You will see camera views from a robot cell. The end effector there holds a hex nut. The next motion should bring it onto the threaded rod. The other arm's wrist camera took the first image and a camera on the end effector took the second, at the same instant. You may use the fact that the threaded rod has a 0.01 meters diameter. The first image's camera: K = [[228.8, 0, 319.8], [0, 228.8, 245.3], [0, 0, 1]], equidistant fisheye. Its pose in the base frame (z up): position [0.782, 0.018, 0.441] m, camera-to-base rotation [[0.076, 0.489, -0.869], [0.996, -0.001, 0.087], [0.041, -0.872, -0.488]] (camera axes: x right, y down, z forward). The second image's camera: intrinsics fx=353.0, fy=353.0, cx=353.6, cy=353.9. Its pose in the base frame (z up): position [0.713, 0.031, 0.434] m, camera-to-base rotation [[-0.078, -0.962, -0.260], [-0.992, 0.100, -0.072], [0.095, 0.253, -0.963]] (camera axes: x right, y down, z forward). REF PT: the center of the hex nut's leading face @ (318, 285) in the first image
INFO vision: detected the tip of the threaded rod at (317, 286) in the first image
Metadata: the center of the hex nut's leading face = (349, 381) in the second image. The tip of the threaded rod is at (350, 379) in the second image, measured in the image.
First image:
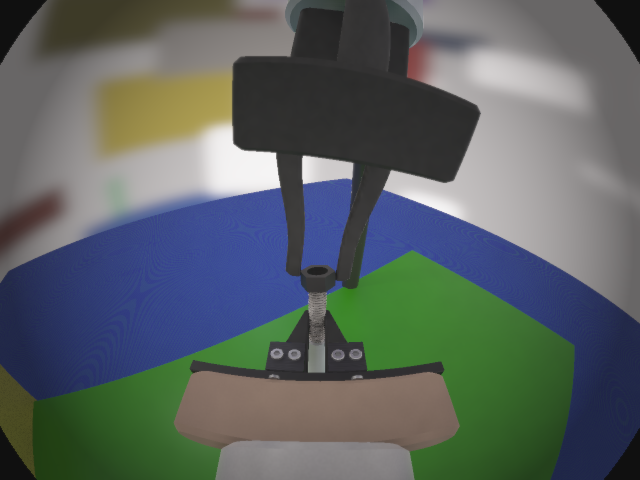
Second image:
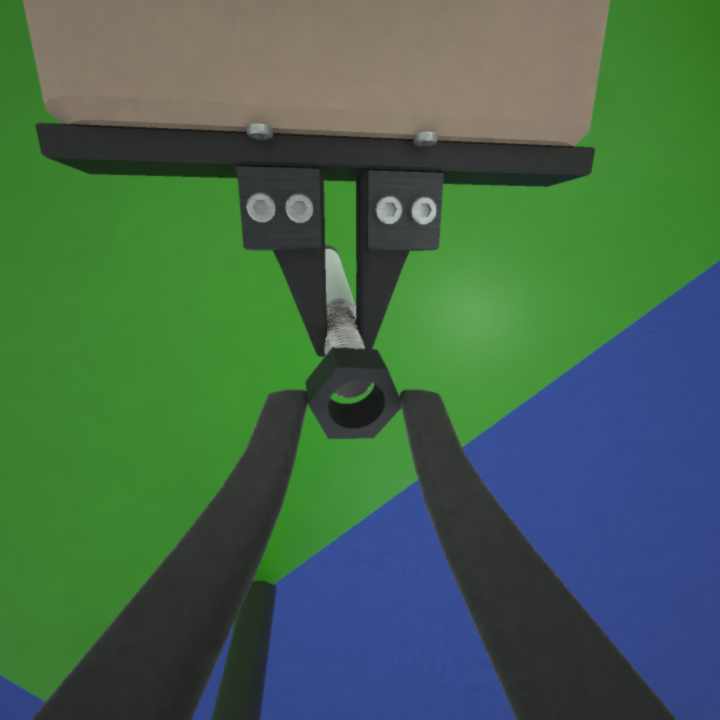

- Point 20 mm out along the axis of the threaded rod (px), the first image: (318, 251)
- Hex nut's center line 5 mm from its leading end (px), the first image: (317, 277)
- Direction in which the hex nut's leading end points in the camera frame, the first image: [0.04, 0.96, 0.29]
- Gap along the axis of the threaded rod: 0.7 mm
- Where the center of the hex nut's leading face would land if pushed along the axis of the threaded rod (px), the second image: (349, 380)
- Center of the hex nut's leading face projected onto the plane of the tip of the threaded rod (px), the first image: (318, 286)

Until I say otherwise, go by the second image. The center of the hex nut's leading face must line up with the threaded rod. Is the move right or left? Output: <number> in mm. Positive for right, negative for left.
0.3

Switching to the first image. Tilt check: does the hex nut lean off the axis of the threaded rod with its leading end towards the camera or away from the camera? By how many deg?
0°
